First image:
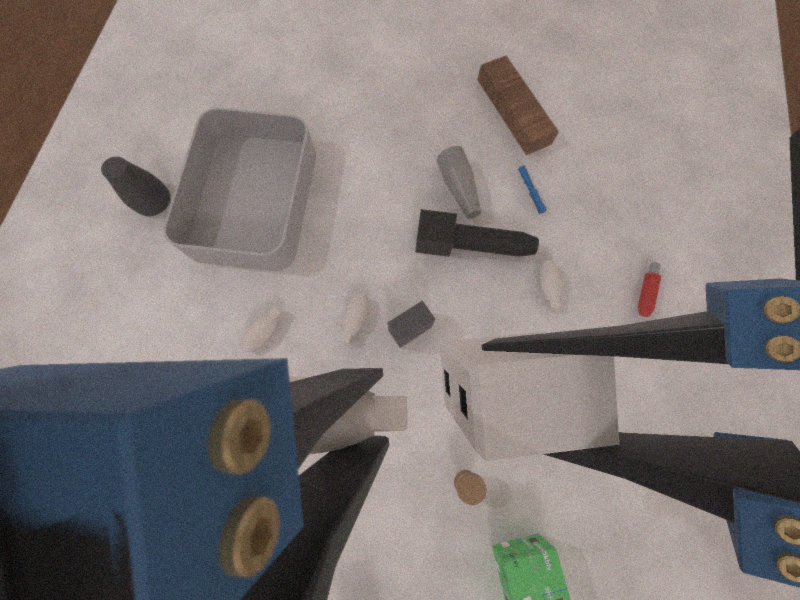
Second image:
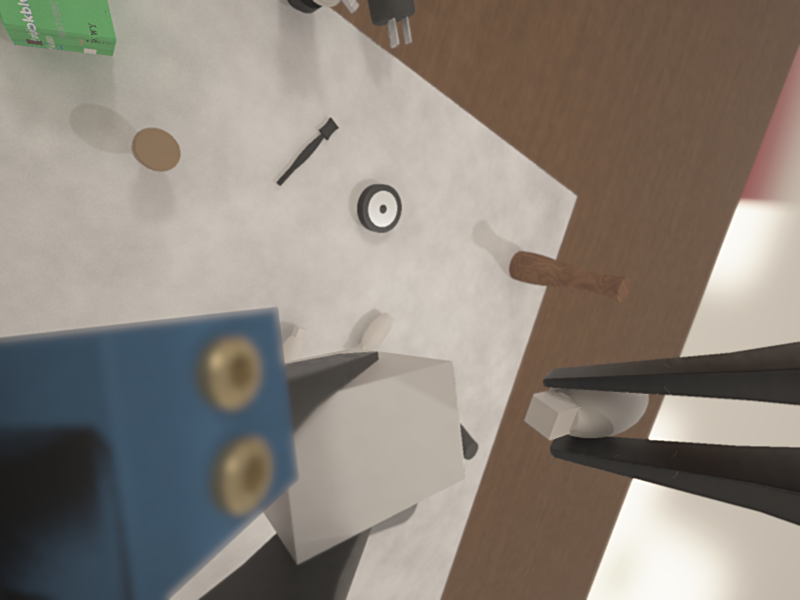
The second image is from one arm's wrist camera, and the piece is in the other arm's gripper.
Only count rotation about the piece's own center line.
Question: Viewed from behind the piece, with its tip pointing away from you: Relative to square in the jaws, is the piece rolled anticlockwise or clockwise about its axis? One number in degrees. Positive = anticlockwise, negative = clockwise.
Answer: 23.5
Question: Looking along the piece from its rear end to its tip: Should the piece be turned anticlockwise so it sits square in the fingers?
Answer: No
